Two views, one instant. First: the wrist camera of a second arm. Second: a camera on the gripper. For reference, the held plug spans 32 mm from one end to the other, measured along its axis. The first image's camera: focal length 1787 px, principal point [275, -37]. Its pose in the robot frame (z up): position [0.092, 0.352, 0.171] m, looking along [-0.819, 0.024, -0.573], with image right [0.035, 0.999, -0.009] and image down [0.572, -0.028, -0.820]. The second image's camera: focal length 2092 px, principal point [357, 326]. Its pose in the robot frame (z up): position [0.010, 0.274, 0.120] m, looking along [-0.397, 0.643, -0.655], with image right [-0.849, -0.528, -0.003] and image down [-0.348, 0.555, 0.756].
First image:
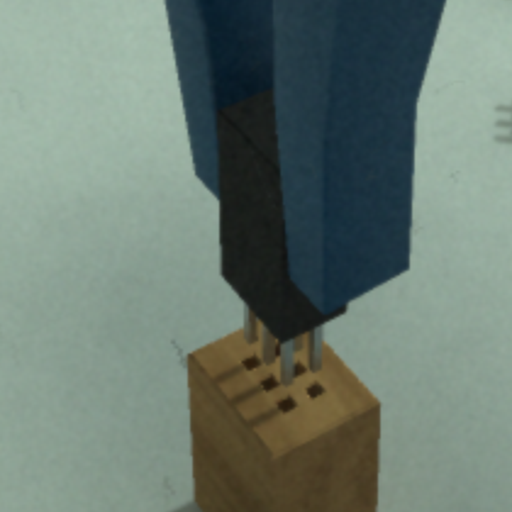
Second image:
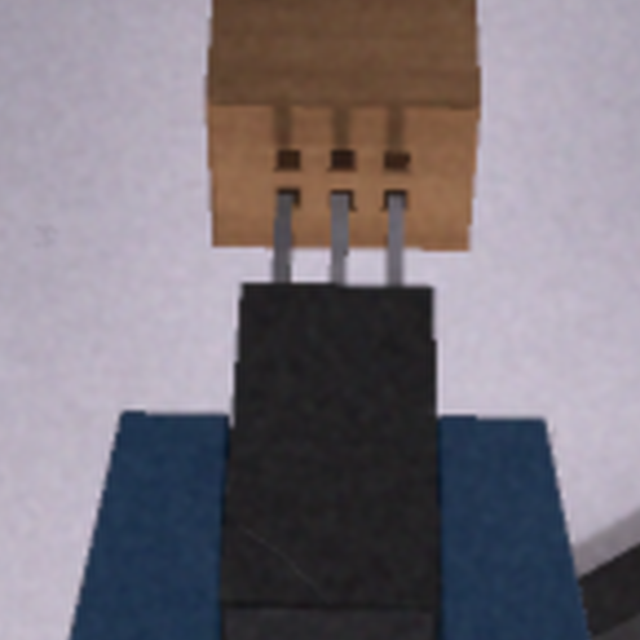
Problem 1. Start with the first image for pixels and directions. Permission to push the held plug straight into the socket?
Yes. It's lined up and straight, so push it straight in.
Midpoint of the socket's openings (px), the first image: [282, 375]
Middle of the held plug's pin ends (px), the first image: [282, 354]
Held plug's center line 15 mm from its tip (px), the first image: [283, 251]
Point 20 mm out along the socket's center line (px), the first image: [280, 239]
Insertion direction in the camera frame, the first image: [0.01, 0.82, 0.57]
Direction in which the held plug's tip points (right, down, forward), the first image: [0.00, 0.82, 0.58]
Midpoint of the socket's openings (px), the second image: [342, 181]
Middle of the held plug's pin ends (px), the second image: [340, 219]
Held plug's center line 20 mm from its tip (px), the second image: [333, 473]
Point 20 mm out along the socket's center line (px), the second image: [339, 425]
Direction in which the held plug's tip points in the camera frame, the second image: [0.01, -0.76, 0.65]
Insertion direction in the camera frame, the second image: [0.00, -0.76, 0.65]
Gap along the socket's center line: 3.4 mm
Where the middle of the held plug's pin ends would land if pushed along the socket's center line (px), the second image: [340, 181]
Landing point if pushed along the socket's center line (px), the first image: [282, 376]
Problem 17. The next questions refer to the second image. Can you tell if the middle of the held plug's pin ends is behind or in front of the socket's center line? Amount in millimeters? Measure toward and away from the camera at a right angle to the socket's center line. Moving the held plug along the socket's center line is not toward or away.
0.0 mm
